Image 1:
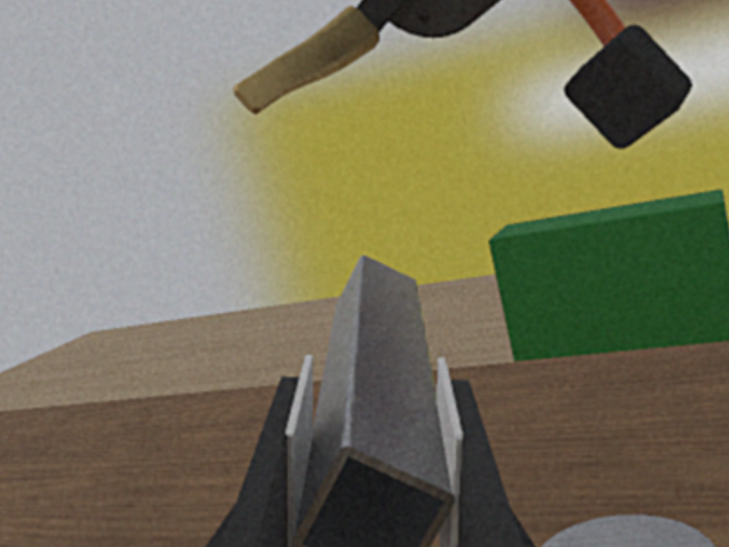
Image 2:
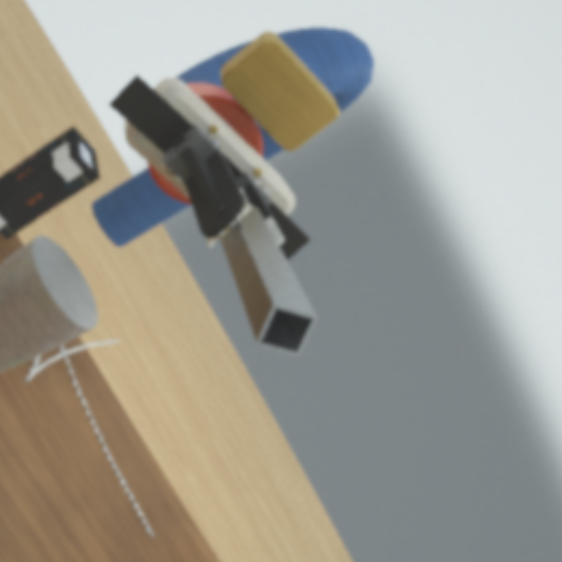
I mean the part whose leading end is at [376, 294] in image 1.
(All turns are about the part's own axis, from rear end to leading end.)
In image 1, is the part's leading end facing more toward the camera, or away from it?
Away

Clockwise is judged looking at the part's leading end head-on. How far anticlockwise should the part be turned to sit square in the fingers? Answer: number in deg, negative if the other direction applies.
-26
